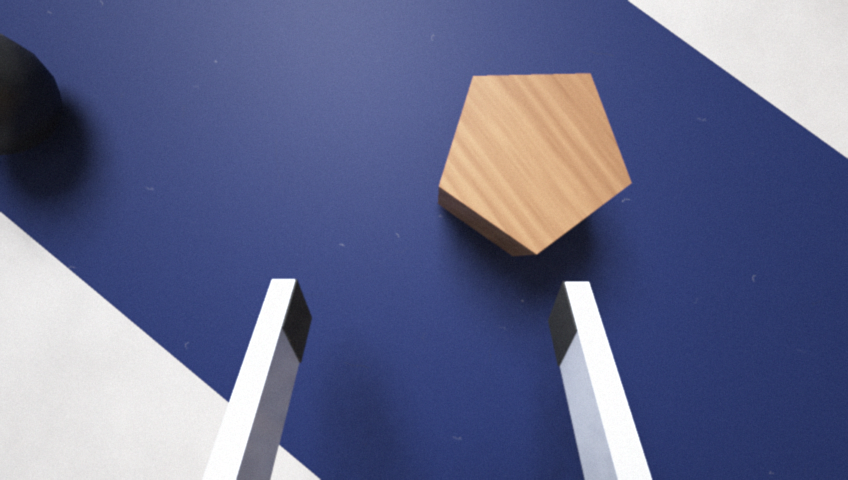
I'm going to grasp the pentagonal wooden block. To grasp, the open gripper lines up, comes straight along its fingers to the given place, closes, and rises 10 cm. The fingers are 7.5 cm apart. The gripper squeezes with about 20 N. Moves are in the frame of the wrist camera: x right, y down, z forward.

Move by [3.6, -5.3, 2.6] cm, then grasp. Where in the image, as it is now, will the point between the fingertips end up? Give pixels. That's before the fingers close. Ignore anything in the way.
[526, 145]

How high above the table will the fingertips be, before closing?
1.5 cm

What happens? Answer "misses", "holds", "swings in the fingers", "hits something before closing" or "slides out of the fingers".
holds

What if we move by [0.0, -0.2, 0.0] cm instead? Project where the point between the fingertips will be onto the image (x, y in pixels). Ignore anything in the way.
[429, 295]
